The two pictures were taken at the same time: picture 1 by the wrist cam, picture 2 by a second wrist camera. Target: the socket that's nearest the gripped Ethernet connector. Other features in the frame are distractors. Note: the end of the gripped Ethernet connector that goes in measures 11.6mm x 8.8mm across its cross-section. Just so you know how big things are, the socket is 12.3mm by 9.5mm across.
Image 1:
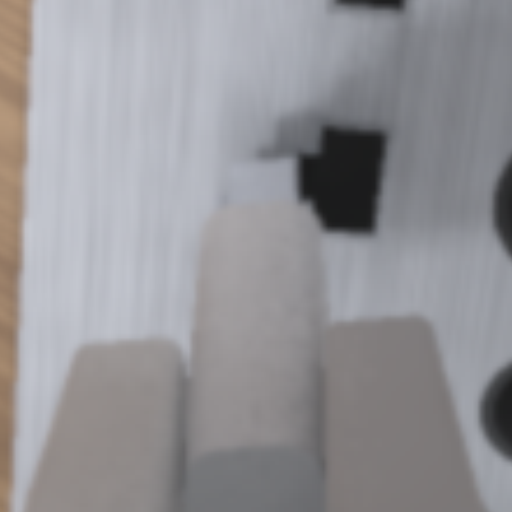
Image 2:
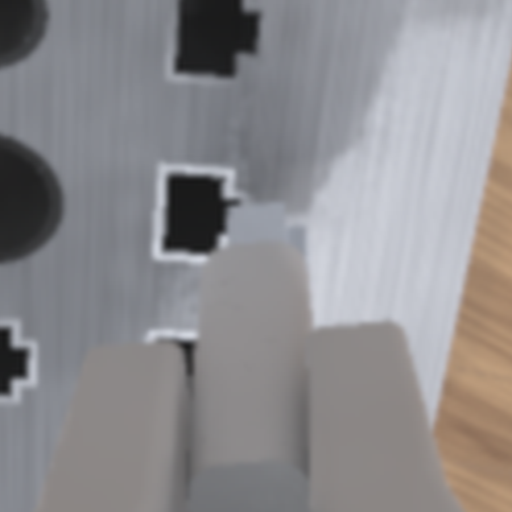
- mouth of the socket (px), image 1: (348, 181)
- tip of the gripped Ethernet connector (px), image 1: (269, 208)
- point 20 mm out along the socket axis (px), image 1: (350, 255)
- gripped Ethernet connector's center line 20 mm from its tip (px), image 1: (266, 308)
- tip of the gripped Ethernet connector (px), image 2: (261, 246)
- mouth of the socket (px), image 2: (193, 214)
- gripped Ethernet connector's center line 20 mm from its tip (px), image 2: (260, 336)
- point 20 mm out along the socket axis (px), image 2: (188, 314)
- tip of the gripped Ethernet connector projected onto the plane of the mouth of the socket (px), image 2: (261, 212)
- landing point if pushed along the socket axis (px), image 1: (271, 183)

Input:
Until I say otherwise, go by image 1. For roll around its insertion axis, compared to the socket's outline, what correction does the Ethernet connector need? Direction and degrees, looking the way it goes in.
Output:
Clockwise 12°

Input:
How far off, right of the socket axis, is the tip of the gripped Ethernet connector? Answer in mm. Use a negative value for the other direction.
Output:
-8.4

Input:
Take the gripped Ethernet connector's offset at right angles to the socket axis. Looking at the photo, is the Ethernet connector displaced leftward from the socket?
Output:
Yes

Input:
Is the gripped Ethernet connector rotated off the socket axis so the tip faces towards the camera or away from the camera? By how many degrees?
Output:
6° towards

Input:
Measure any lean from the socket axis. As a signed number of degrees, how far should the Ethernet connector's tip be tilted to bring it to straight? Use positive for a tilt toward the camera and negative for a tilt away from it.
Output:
-6°

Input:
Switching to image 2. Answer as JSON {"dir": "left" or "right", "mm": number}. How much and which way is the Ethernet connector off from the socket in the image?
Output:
{"dir": "right", "mm": 8.4}
